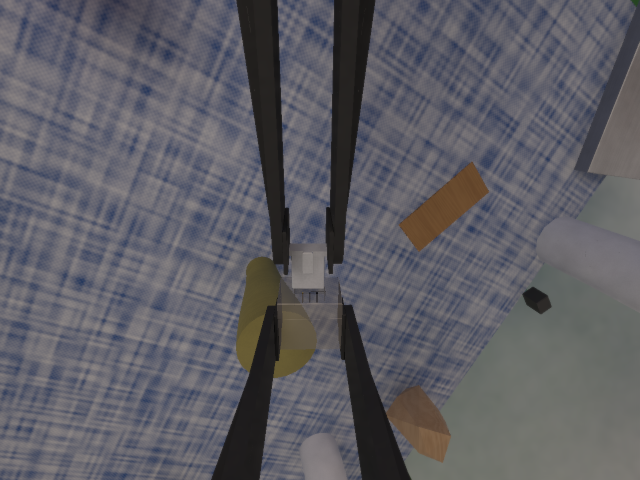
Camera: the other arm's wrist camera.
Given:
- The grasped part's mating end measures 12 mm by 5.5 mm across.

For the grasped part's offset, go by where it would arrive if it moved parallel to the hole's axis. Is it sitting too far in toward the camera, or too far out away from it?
Too far in toward the camera

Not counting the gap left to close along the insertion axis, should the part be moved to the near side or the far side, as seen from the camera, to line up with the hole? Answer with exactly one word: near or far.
far

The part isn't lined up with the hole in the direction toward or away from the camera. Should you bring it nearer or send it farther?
Farther
